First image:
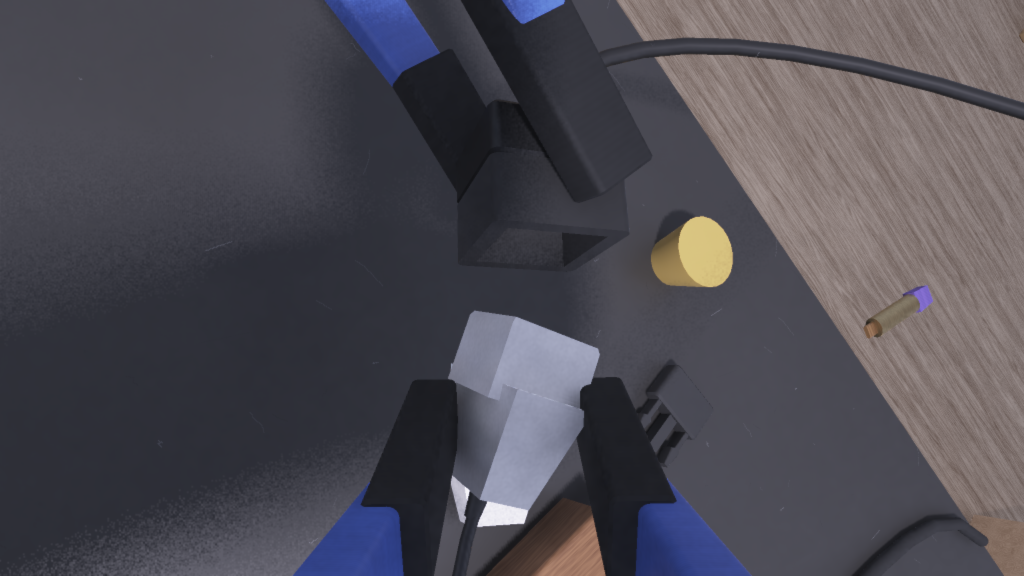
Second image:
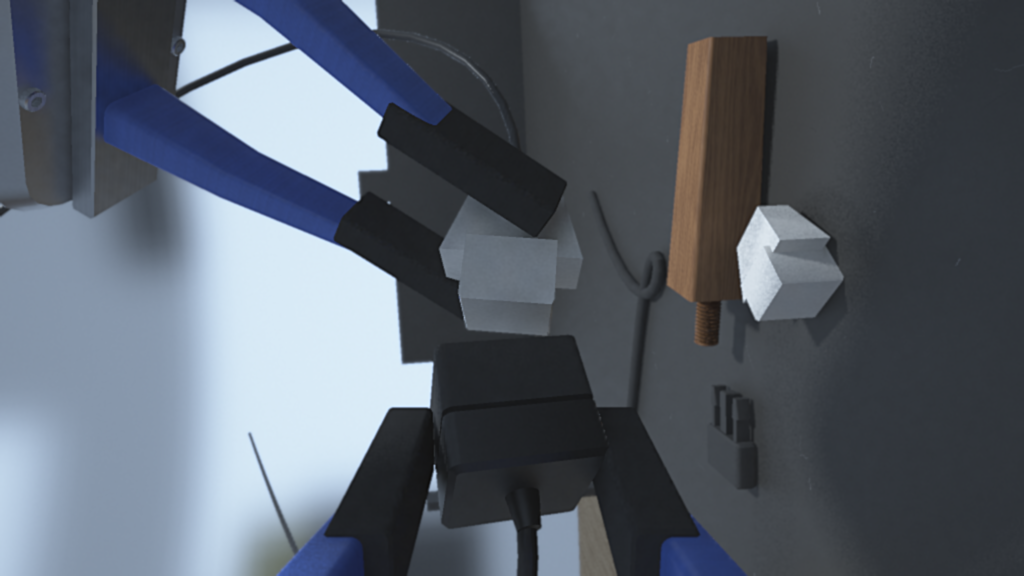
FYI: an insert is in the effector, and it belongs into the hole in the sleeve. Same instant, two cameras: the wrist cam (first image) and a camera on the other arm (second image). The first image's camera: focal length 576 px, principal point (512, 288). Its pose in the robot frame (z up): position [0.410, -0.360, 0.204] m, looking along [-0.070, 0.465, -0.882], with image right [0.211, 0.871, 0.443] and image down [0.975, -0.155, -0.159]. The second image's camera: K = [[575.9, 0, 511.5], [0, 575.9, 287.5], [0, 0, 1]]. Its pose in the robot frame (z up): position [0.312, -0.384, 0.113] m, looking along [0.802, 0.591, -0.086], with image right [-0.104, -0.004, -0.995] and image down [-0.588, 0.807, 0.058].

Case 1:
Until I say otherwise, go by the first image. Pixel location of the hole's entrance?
(538, 249)

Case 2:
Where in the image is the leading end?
(533, 328)

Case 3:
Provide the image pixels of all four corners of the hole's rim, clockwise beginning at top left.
(507, 227), (608, 236), (564, 266), (476, 261)

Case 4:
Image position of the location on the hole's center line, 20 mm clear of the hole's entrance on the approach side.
(544, 349)

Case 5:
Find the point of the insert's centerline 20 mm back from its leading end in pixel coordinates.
(501, 426)

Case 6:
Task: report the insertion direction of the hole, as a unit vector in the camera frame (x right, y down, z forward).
[-0.04, -0.97, 0.25]

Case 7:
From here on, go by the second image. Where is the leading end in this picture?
(506, 317)

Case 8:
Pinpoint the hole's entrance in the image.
(498, 378)

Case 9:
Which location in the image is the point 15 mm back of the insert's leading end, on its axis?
(512, 257)

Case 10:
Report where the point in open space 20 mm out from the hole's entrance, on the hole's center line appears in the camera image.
(483, 302)

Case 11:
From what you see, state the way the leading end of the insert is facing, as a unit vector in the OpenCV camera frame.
[-0.08, 0.91, -0.41]

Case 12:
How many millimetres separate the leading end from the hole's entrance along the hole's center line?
15 mm

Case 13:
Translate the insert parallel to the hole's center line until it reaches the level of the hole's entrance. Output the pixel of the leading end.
(520, 376)

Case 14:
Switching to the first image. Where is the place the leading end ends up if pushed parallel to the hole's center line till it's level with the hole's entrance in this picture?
(530, 256)

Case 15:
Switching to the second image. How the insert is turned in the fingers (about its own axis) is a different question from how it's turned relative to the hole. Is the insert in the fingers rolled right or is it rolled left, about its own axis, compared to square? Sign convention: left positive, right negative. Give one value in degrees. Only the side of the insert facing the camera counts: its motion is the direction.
29

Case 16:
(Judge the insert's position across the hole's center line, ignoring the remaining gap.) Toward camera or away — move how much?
1 mm toward the camera.

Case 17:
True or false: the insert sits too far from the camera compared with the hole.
True

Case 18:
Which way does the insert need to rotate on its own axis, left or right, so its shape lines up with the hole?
right

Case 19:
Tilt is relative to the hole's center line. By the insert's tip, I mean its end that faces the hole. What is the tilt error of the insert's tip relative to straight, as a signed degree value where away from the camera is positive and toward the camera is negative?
+14°

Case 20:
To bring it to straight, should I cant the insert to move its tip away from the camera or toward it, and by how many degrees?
Tip toward the camera, 14°

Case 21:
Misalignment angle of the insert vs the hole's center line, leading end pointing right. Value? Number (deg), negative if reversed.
-17

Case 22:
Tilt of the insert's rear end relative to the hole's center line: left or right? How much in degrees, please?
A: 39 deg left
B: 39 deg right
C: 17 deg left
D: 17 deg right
D

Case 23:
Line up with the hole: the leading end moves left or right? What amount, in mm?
4 mm left

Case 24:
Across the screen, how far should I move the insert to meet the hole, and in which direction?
4 mm to the left

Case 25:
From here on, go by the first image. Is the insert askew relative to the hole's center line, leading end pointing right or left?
right

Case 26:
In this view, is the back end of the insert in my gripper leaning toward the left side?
Yes
